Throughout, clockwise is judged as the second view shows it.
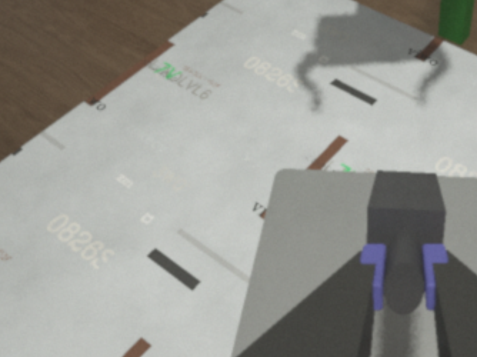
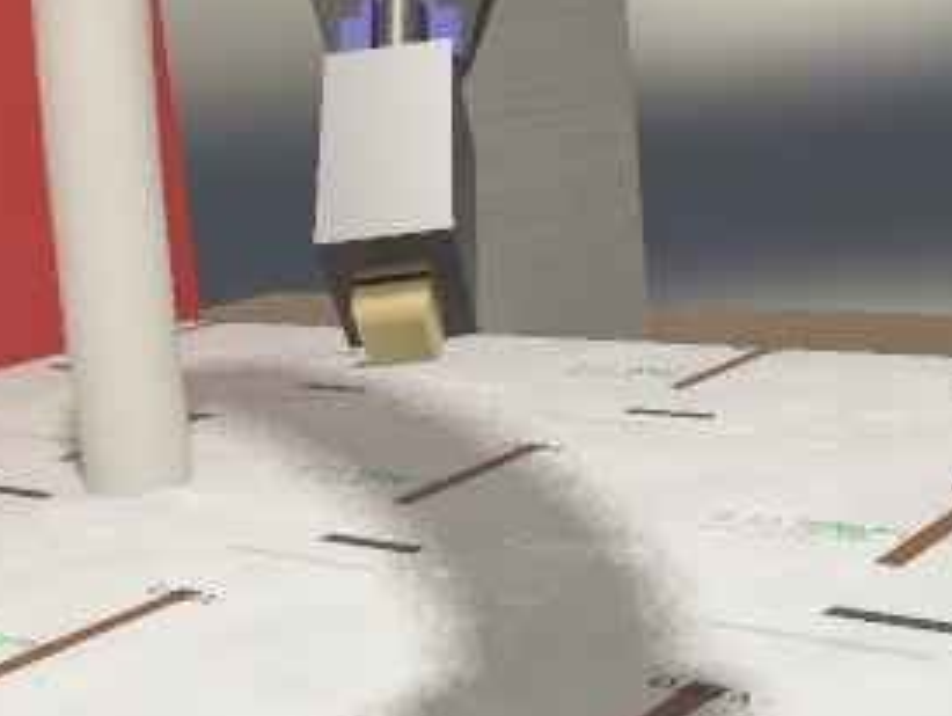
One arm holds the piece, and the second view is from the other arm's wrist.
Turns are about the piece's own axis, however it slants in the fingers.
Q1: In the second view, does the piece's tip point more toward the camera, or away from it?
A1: toward
